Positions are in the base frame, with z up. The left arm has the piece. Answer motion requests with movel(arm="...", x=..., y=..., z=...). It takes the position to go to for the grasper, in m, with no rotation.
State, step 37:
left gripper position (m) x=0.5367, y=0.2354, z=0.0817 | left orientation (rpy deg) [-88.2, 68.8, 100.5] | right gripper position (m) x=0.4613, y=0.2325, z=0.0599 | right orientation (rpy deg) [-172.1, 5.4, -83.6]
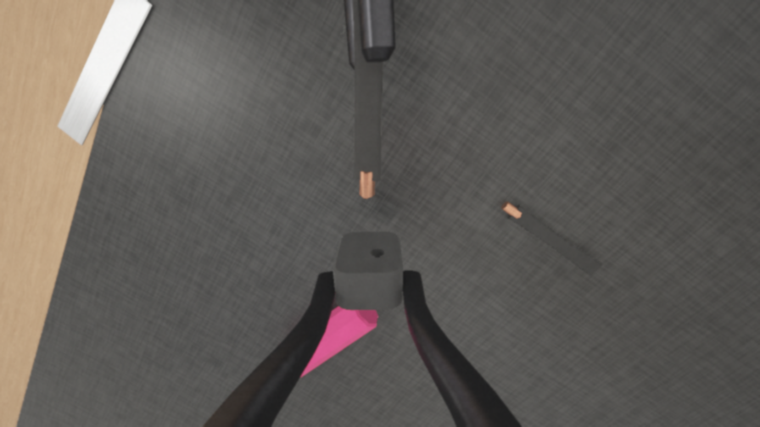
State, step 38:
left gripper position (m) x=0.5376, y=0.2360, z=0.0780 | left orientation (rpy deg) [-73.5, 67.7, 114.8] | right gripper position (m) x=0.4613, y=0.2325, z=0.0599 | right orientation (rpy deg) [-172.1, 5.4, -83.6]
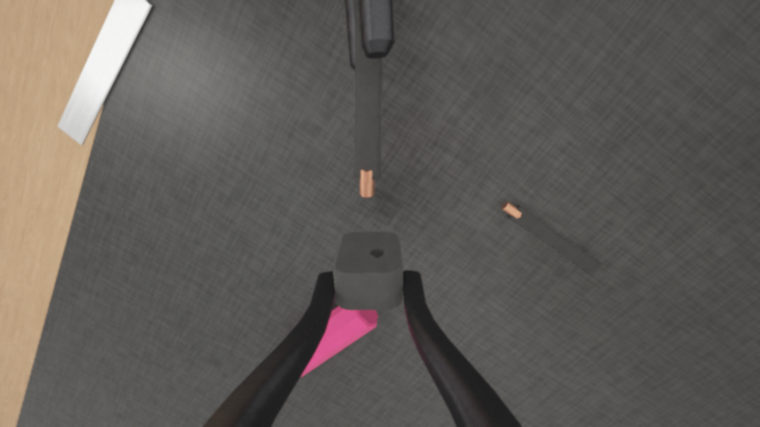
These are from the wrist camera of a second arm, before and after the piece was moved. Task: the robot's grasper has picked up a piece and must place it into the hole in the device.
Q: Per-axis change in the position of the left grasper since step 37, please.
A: x=0.0009, y=0.0006, z=-0.0037

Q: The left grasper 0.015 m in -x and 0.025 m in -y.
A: movel(arm="left", x=0.5226, y=0.2110, z=0.0780)
